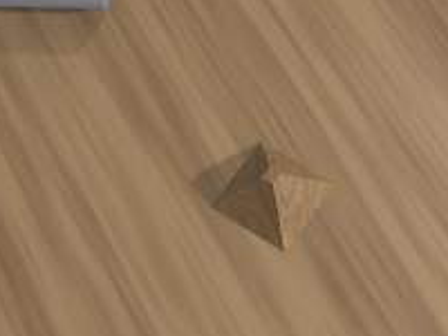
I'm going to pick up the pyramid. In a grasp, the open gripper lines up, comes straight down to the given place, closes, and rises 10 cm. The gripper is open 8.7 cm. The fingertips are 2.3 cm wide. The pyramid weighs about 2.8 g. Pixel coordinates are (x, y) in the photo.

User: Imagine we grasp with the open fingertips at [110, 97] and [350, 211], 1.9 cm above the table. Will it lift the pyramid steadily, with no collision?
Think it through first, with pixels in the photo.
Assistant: Way in: clear.
Between the pads: nothing. They close 0.5 cm short of it.
Answer: No
